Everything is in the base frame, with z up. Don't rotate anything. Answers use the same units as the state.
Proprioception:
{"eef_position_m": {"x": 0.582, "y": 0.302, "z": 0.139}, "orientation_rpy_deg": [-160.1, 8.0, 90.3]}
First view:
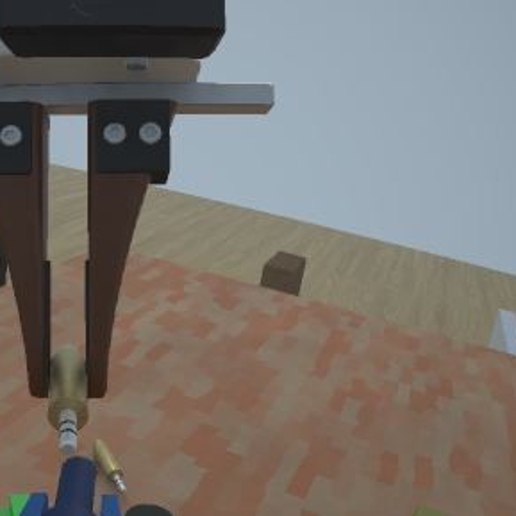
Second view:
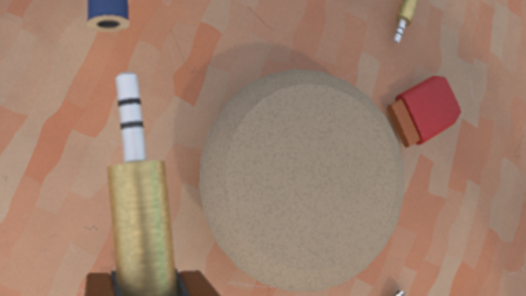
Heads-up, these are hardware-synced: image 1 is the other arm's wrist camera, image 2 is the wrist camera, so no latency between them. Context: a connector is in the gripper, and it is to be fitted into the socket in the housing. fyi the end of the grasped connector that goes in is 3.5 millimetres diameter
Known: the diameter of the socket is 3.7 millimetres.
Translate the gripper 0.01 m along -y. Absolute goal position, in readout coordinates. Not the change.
{"x": 0.582, "y": 0.292, "z": 0.139}
